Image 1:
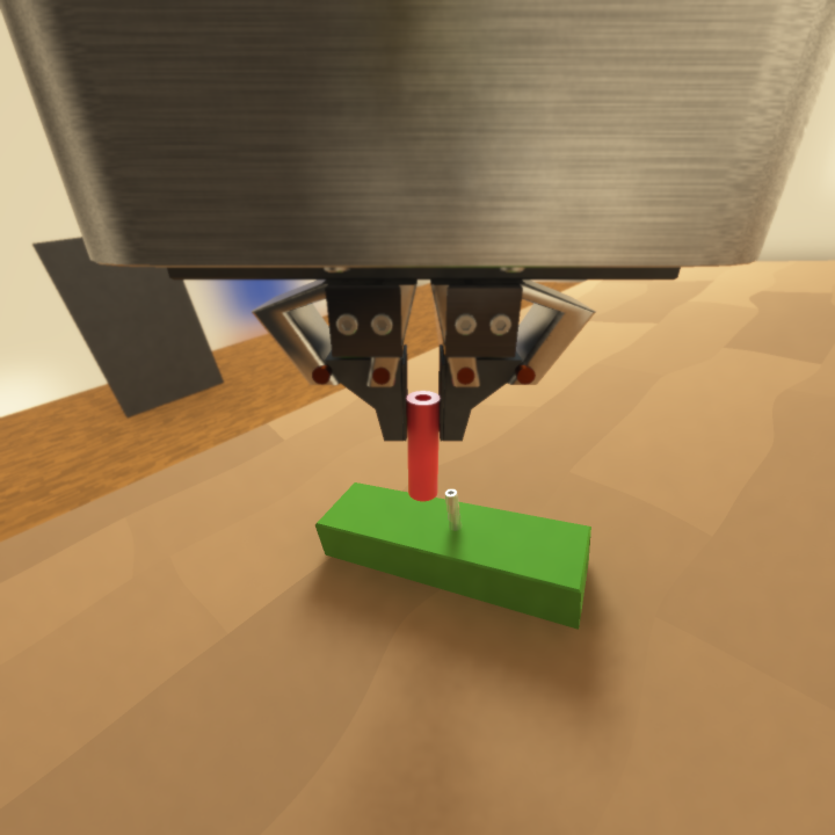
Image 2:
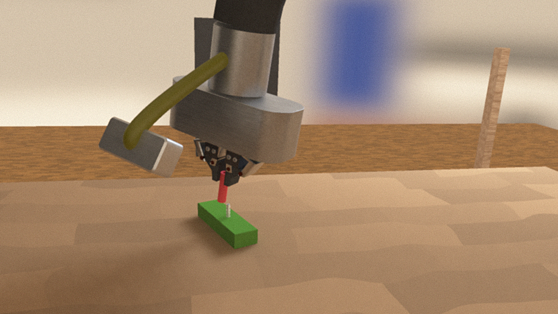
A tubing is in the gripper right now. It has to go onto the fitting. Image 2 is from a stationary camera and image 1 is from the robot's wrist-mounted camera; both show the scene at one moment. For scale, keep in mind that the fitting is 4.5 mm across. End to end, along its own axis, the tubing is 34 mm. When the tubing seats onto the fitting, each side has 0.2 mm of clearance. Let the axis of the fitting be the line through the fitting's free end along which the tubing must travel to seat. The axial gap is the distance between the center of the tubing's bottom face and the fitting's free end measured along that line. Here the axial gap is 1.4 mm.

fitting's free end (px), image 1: (451, 492)
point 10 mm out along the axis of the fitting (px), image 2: (228, 195)
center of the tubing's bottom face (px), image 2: (221, 201)
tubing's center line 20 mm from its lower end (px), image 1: (423, 439)
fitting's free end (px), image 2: (228, 204)
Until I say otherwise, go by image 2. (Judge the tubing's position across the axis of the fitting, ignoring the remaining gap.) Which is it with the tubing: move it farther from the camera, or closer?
Move it closer to the camera, 5.4 mm.
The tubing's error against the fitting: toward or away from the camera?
Away
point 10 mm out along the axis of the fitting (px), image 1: (447, 467)
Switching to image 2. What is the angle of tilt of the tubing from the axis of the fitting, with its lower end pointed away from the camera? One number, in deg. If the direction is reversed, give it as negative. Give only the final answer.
+5.0
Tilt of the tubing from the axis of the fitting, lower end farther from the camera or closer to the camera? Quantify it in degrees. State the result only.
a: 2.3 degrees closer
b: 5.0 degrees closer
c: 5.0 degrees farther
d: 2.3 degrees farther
c
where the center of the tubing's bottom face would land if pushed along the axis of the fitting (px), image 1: (423, 496)
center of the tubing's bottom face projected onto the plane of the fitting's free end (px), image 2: (221, 202)
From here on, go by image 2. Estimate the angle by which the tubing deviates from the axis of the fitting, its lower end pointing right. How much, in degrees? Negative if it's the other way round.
-6.3
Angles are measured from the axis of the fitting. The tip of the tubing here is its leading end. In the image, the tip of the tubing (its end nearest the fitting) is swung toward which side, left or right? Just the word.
left
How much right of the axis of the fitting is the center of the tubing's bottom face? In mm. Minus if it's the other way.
-7.1
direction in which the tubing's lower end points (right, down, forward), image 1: [0.00, 0.88, 0.47]
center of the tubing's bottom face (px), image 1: (422, 492)
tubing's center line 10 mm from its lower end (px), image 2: (222, 192)
